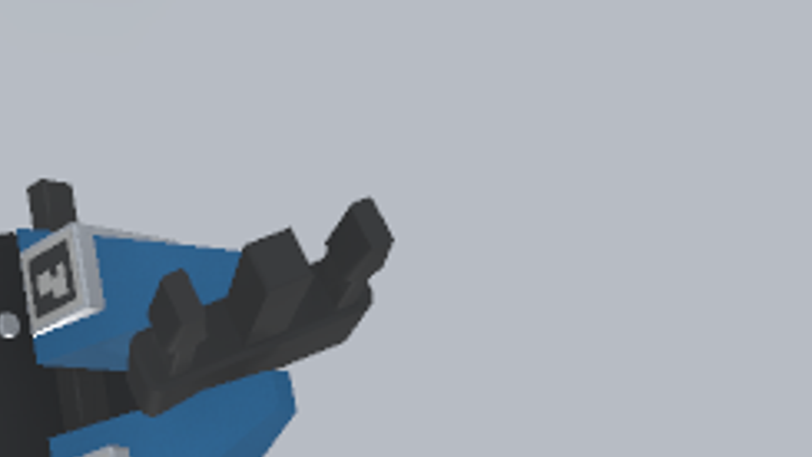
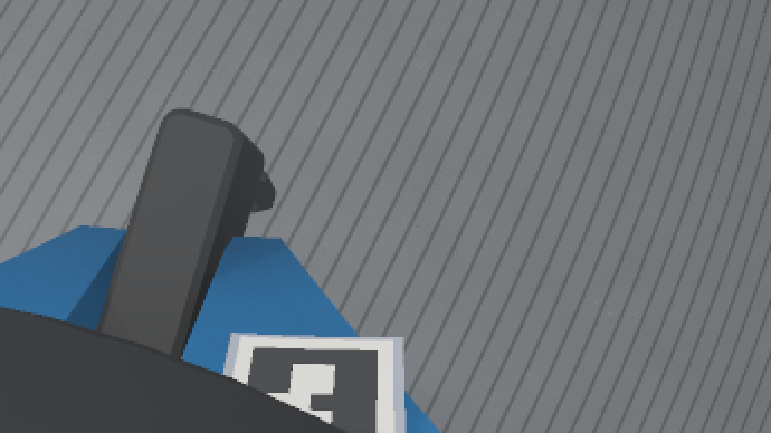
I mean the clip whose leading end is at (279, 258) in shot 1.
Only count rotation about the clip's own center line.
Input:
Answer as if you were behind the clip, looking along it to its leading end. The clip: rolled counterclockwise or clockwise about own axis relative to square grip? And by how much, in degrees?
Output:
Clockwise, 14°

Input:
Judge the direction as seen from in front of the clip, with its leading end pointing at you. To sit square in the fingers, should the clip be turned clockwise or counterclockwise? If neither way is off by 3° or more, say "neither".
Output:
Clockwise
